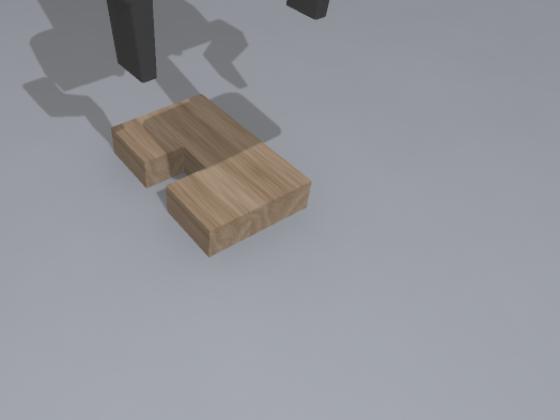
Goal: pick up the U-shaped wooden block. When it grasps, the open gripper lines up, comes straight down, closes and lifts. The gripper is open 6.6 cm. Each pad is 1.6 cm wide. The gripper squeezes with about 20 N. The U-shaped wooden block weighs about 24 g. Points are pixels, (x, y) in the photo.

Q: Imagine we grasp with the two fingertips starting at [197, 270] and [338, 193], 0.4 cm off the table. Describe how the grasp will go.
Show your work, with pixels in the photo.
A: Way in: clear.
The fingers overlap it by 0.9 cm from their tips.
Width at the pads: 4.5 cm
Once gripped, the pads press on it head-on.
Weight: about 24 g
Center of mass: [207, 164], 3.5 cm horizontally from the middle of where it's gripped
The pads can hold that.
Answer: It's held firmly, and lifts cleanly.
